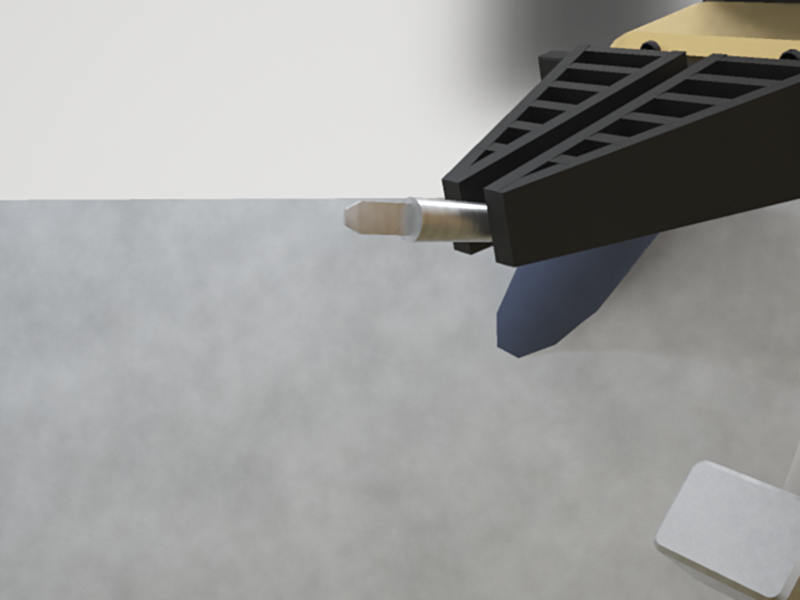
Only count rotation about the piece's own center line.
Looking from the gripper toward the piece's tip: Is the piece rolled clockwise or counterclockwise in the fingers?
clockwise
